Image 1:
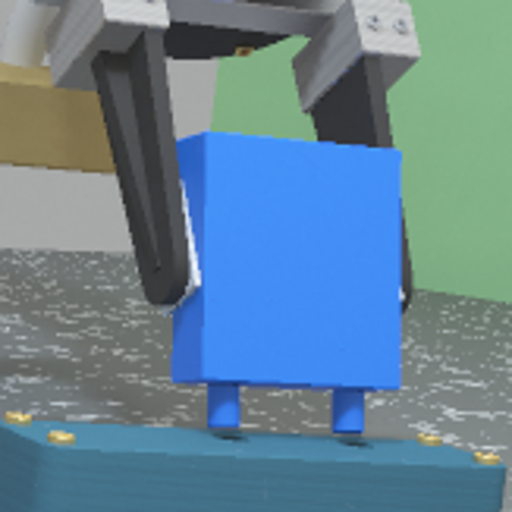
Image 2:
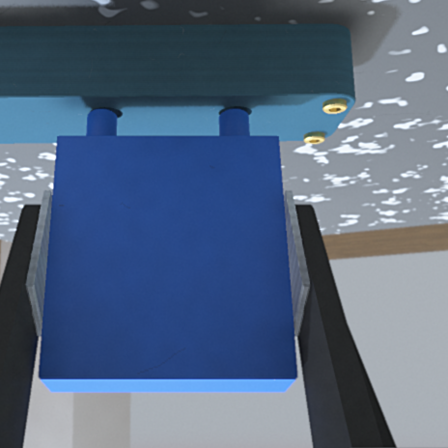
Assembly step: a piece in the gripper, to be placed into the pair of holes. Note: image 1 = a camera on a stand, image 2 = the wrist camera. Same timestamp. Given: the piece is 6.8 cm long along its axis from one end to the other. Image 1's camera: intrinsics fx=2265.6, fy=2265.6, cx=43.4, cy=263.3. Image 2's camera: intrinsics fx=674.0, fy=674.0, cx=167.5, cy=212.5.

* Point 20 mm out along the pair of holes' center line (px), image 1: (304, 356)
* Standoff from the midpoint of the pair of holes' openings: 1.8 mm
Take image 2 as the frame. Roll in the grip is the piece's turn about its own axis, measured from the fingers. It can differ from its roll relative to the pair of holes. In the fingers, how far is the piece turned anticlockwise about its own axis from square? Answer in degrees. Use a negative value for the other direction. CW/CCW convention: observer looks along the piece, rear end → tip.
0
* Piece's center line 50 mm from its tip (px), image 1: (288, 219)
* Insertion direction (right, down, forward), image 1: [-0.11, 0.99, 0.07]
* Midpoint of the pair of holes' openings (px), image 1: (294, 441)
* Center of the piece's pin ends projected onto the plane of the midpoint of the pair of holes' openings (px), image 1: (285, 438)
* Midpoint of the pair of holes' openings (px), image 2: (170, 113)
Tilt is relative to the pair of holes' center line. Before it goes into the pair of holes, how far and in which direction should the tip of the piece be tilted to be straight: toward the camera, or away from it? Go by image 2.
12° toward the camera
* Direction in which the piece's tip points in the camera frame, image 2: [0.00, -0.91, 0.42]
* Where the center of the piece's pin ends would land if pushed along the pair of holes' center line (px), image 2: (167, 109)
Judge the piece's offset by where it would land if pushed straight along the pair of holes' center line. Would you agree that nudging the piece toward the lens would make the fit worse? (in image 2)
Yes
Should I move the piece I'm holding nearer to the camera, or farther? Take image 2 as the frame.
I should move it farther.
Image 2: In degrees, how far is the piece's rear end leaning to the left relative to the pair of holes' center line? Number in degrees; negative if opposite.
0
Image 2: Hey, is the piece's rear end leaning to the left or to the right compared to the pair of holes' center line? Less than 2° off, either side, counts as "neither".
neither
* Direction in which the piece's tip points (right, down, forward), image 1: [-0.02, 0.99, -0.11]
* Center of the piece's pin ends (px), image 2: (168, 115)
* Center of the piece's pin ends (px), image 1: (286, 431)
